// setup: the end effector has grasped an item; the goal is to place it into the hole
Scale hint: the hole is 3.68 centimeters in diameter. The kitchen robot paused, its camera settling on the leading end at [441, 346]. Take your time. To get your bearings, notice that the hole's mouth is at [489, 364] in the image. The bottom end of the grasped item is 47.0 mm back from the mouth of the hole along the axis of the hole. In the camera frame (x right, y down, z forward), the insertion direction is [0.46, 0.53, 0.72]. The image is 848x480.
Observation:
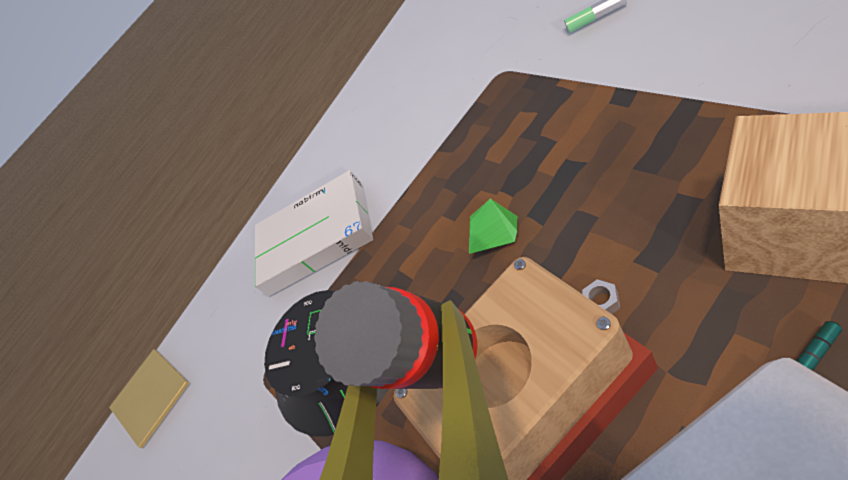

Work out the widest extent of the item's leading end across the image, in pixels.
72 px
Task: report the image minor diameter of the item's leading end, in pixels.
64 px
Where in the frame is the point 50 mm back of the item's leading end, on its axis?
[362, 333]
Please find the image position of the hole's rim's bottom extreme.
[492, 407]
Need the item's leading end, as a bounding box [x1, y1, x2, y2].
[410, 311, 473, 382]
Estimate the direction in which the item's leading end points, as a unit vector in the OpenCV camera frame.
[0.45, 0.24, 0.86]
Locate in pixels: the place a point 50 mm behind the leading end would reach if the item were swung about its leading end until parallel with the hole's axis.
[363, 277]
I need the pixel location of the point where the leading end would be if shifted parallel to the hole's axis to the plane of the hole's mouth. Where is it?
[490, 390]
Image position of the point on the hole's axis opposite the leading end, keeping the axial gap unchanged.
[441, 317]
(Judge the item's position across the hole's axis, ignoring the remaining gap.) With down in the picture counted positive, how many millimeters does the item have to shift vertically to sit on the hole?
-11.0 mm
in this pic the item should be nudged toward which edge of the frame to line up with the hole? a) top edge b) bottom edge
a
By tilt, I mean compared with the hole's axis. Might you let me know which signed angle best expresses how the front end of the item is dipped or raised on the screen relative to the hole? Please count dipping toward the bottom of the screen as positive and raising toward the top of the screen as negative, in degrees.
-18°
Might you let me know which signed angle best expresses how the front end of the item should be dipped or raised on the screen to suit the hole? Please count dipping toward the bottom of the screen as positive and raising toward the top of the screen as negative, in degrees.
+18°
